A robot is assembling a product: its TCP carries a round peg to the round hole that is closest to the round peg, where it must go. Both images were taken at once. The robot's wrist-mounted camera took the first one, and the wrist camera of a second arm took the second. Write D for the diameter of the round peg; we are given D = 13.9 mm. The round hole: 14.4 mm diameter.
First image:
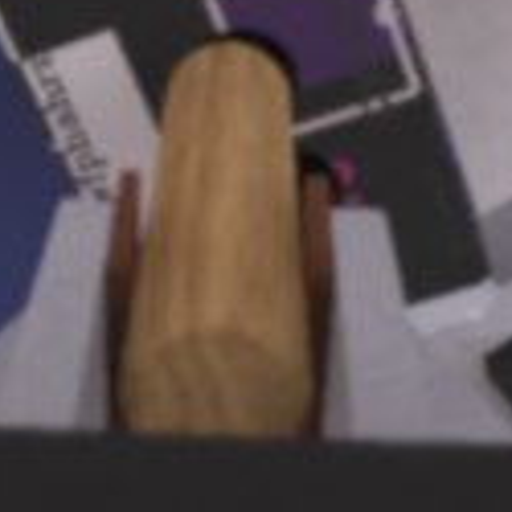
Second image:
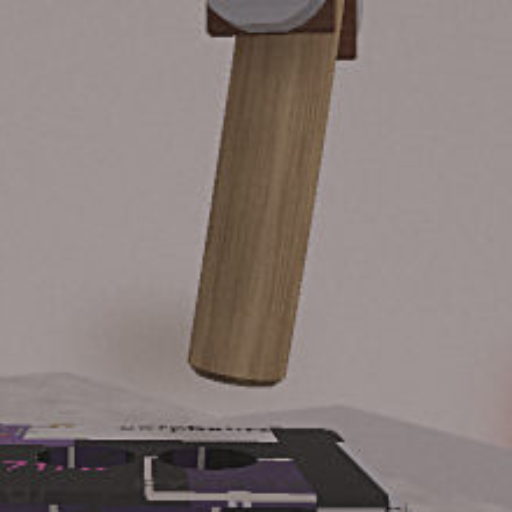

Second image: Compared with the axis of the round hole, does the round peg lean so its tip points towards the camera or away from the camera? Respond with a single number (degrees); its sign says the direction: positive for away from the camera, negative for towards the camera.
2
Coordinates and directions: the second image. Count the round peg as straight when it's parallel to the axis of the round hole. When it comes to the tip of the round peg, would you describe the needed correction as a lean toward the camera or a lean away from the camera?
Toward
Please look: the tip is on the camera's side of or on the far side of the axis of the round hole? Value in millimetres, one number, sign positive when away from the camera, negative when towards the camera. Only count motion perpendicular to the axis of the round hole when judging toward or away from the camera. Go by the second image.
0.5
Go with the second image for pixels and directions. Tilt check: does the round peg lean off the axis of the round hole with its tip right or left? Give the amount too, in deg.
Left, 8°
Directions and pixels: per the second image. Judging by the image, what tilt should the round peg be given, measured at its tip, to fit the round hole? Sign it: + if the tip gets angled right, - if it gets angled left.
8°
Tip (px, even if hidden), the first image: [227, 98]
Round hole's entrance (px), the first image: [241, 82]
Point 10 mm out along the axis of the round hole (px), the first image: [240, 118]
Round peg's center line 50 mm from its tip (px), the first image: [220, 270]
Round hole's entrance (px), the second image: [207, 457]
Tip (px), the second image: [234, 378]
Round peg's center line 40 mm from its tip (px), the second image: [279, 95]
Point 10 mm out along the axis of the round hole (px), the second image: [209, 388]
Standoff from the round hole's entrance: 11.5 mm
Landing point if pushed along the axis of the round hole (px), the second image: [232, 458]
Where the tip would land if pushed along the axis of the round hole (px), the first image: [229, 58]
